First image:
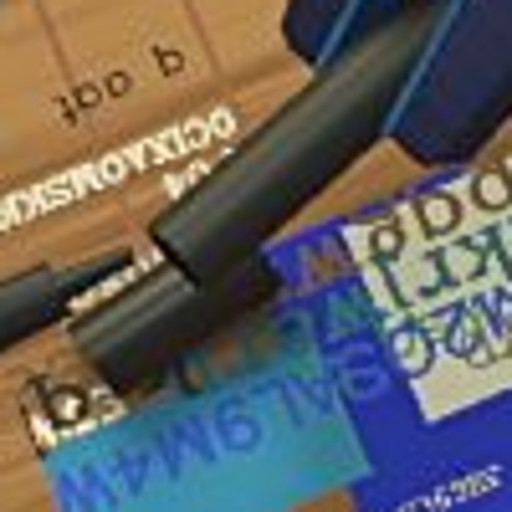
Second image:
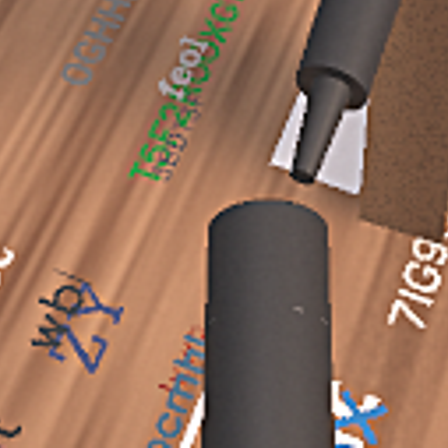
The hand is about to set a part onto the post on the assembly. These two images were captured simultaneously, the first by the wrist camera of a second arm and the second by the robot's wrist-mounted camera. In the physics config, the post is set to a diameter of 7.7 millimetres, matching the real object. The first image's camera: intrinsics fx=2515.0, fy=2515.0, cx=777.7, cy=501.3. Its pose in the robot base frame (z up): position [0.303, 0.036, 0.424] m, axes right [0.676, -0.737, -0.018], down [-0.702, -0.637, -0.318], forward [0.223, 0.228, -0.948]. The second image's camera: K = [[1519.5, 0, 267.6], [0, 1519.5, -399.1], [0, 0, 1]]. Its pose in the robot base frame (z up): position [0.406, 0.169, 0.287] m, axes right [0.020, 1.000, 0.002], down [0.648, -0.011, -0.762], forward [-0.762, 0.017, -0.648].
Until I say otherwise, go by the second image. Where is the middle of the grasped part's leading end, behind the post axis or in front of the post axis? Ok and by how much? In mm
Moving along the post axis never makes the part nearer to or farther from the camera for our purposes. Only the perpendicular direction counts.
behind, 3.1 mm

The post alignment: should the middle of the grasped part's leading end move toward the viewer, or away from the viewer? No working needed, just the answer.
toward

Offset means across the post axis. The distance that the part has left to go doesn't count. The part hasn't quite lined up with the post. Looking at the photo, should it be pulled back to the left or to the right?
It should be pulled back to the right.

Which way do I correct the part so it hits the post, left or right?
right

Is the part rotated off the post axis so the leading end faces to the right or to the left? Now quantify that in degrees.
left, 17.9°
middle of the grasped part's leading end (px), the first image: (175, 261)
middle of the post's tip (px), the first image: (132, 253)
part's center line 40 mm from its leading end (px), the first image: (426, 38)
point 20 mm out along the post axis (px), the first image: (291, 176)
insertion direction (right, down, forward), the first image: [-0.88, 0.45, -0.14]
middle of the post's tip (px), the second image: (302, 177)
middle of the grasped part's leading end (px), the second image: (268, 227)
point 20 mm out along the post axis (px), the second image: (226, 406)
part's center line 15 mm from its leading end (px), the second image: (268, 409)
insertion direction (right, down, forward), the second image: [0.31, -0.62, 0.72]
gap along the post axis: 3.8 mm
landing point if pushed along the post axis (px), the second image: (281, 187)
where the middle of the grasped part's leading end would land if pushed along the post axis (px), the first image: (145, 276)

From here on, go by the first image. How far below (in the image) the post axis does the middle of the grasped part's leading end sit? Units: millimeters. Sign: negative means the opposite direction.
3.0

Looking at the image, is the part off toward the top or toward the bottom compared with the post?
It's off toward the bottom of the image.
